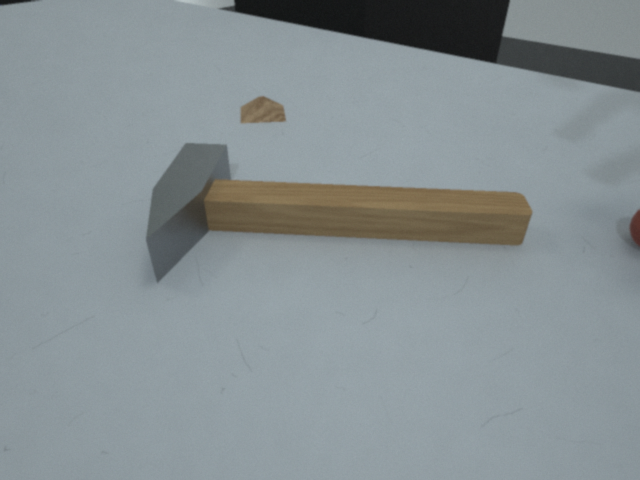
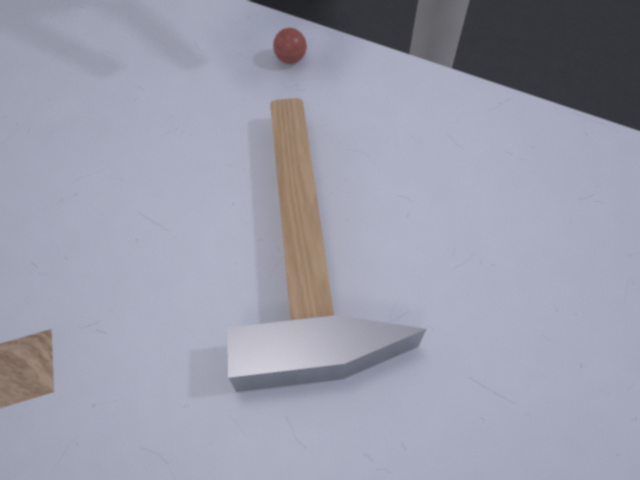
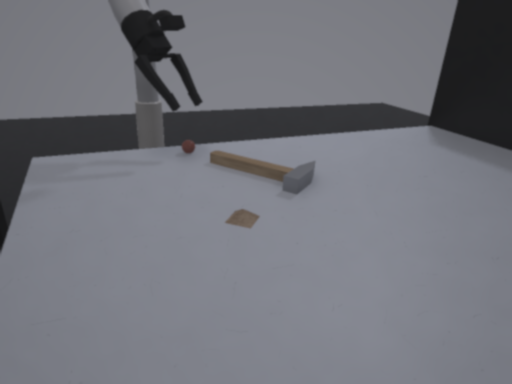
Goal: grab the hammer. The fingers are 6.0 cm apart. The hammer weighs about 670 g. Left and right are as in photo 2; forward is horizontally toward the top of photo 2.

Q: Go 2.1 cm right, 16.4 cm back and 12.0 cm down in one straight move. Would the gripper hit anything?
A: Yes
